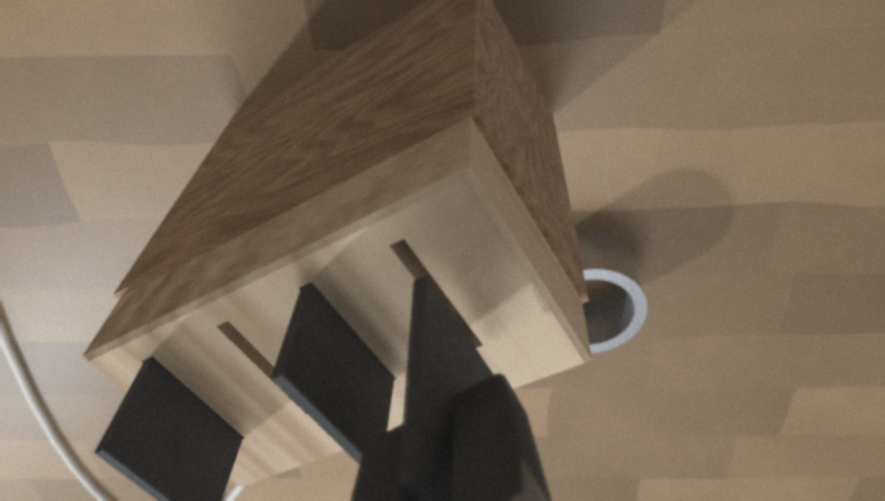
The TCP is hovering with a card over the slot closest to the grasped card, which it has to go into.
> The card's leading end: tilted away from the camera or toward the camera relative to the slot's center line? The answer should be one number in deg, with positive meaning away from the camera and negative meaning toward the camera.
-3

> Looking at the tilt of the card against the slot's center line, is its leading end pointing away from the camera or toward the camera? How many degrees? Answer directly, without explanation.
toward, 3°

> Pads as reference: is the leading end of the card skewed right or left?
right

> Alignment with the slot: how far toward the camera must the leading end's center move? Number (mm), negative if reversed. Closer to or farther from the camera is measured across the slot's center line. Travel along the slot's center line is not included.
0.4

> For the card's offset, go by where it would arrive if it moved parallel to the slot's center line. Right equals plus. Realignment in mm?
-3.2 mm

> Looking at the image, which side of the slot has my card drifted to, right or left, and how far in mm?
Right, 3.2 mm

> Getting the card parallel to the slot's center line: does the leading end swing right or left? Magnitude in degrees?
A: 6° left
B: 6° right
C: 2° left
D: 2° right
D

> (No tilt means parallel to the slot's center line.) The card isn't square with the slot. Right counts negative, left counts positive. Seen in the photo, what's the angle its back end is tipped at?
-2°

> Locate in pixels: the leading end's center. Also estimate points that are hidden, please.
[457, 331]

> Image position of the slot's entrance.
[438, 298]

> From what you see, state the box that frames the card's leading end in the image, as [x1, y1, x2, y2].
[413, 274, 496, 380]

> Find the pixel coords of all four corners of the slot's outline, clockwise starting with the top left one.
[388, 245], [403, 238], [483, 345], [469, 350]

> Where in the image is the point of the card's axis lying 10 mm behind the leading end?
[457, 383]

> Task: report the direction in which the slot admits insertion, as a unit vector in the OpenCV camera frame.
[0.04, -0.59, 0.81]

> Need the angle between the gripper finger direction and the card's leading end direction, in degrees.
29°

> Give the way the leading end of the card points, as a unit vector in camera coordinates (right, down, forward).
[0.01, -0.64, 0.77]

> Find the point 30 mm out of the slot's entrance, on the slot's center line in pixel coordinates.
[426, 456]

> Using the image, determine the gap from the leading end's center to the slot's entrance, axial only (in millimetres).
6.9 mm

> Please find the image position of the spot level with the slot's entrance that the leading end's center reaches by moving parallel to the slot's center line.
[458, 301]
